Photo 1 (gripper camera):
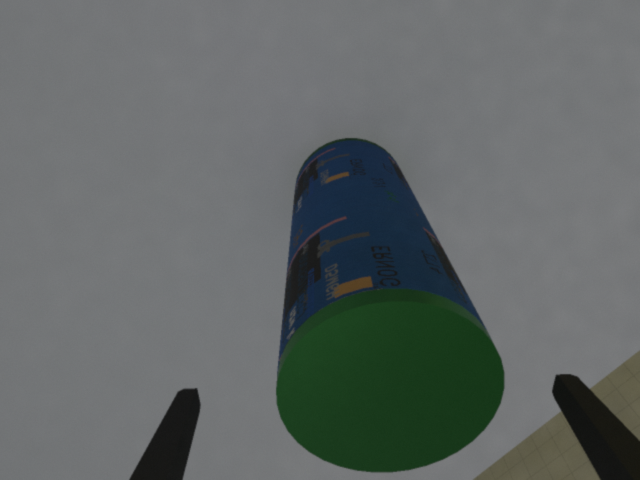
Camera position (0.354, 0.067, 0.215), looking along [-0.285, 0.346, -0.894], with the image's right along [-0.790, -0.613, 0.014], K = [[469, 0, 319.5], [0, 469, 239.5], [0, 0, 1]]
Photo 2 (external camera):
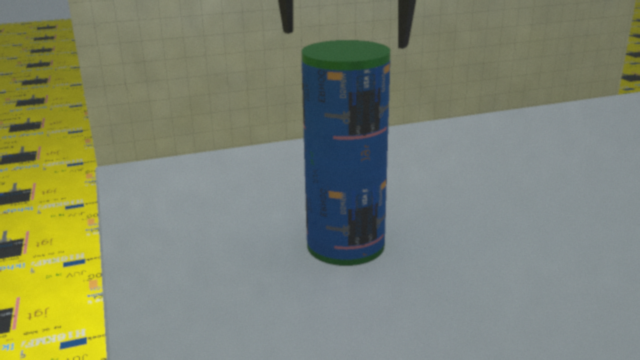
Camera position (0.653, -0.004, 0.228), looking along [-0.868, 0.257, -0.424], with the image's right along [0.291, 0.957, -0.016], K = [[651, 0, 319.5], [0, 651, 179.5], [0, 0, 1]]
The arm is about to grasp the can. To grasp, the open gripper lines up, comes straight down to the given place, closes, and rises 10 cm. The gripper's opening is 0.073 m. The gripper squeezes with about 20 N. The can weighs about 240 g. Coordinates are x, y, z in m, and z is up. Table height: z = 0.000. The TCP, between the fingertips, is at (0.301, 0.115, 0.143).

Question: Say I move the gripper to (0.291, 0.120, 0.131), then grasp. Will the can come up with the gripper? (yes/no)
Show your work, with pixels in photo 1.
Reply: Open fingertips: (237, 389) and (544, 378)
Their height above the table: 0.131 m
Way in: clear.
The fingers overlap it by 0.003 m from their tips.
Width at the pads: 0.052 m
Once gripped, the pads press on it head-on.
Weight: about 240 g
Center of mass: (362, 257), 0.001 m horizontally from the middle of where it's gripped
The pads can hold that.
Answer: yes
